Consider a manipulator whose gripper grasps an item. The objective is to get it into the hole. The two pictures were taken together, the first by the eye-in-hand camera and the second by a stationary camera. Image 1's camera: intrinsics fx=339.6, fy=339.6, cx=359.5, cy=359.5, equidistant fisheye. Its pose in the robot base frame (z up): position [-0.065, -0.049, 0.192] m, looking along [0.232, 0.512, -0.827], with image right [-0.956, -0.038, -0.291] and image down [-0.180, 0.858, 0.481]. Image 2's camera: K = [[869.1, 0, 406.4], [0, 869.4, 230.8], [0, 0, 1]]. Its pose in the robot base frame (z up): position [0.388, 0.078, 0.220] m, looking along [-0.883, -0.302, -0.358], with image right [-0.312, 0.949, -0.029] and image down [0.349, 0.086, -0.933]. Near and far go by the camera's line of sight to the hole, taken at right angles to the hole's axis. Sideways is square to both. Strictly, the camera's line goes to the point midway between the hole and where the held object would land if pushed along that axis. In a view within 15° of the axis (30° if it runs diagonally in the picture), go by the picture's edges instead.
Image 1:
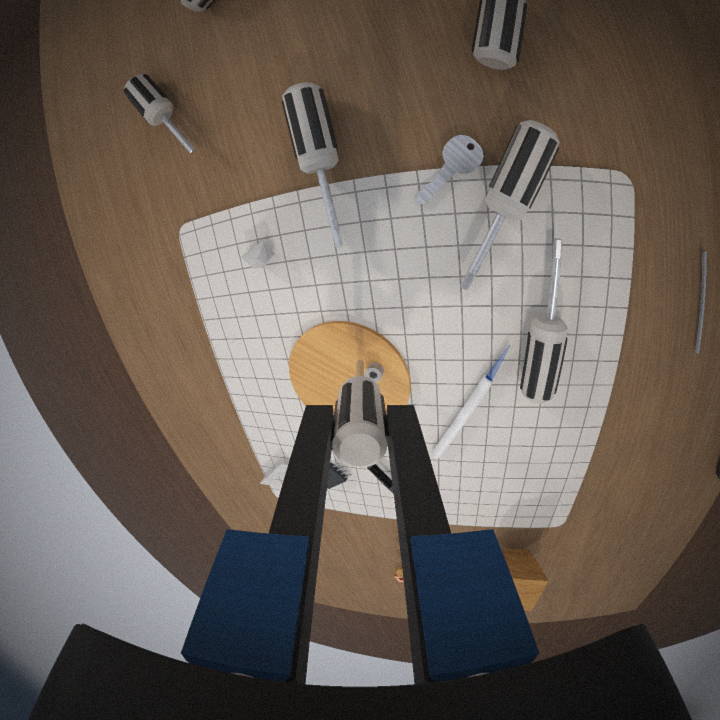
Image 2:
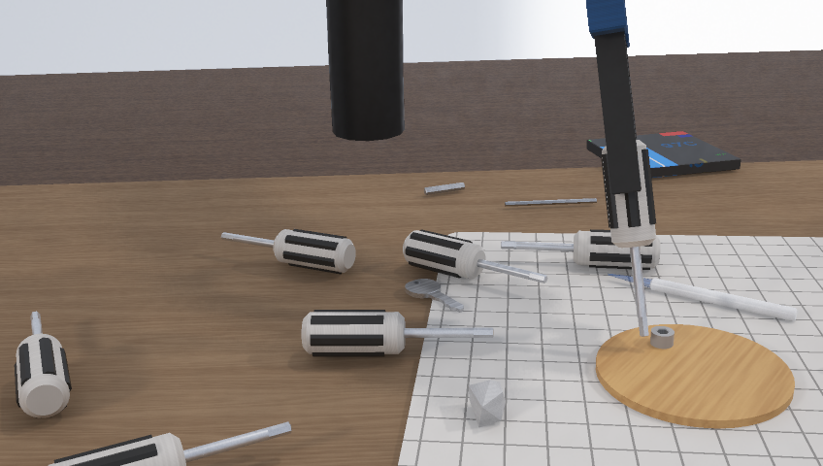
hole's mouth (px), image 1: (373, 375)
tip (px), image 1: (359, 362)
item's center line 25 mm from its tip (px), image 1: (359, 377)
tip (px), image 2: (644, 335)
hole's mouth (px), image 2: (662, 331)
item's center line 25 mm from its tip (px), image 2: (639, 286)
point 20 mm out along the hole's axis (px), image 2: (665, 295)
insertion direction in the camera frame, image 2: [0.03, 0.93, 0.36]
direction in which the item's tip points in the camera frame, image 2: [0.12, 0.99, 0.03]
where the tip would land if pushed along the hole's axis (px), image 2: (644, 337)
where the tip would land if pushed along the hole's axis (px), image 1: (360, 361)

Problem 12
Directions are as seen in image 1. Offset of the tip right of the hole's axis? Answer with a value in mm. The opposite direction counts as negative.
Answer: -11.5

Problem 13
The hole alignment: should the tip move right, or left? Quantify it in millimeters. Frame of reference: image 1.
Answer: right, 11.5 mm

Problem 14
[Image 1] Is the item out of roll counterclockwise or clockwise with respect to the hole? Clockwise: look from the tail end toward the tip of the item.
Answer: counterclockwise

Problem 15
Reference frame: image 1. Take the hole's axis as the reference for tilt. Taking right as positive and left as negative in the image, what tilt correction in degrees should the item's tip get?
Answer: 11°

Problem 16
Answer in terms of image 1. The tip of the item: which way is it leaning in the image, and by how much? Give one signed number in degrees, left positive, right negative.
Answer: 11°

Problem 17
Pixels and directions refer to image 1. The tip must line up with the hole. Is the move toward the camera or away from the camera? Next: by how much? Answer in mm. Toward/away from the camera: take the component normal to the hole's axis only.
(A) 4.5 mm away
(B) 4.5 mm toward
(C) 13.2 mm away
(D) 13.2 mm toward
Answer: A

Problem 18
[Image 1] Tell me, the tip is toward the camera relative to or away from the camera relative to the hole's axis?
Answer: toward

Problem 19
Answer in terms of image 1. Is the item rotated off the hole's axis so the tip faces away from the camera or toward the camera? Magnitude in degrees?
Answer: away, 16°

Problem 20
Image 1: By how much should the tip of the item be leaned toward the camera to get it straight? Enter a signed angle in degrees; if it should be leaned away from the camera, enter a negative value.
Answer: 16°
